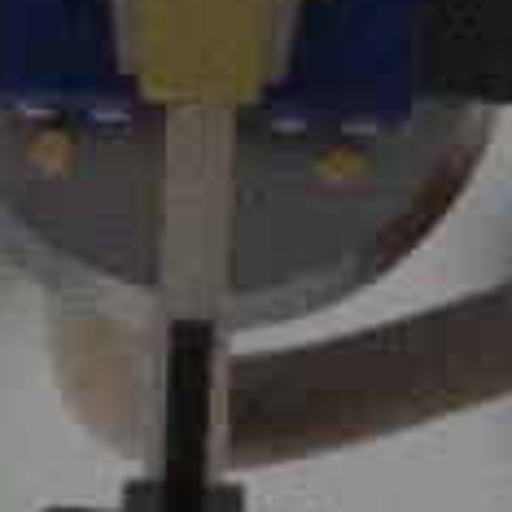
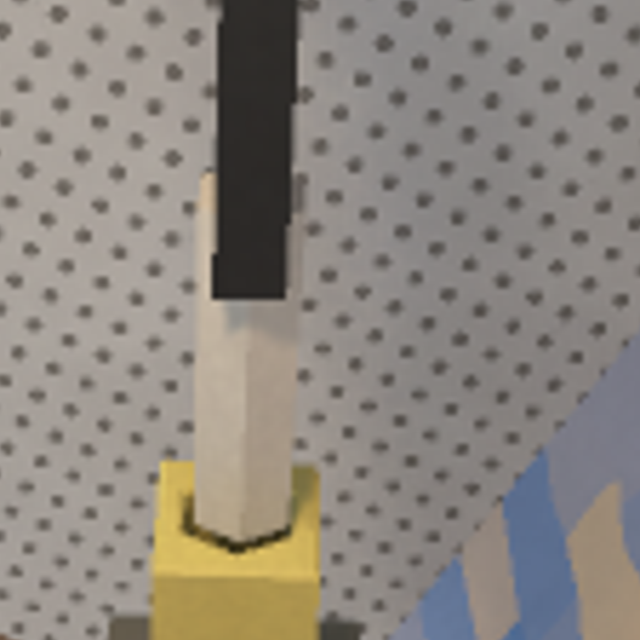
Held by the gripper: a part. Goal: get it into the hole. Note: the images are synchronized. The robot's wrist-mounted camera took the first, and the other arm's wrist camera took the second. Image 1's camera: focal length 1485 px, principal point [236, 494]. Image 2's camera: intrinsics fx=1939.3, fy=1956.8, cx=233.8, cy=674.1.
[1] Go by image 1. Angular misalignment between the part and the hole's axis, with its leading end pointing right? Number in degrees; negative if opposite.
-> 0

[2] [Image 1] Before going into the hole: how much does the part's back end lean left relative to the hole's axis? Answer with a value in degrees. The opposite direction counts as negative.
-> 0
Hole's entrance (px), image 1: [199, 101]
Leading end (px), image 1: [201, 106]
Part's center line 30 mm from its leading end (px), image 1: [184, 479]
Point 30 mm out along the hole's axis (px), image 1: [181, 475]
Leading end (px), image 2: [241, 510]
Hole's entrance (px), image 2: [237, 512]
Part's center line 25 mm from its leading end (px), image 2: [256, 80]
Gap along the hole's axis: 0.3 mm
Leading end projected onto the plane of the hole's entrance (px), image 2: [241, 514]
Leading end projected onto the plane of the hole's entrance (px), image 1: [201, 101]
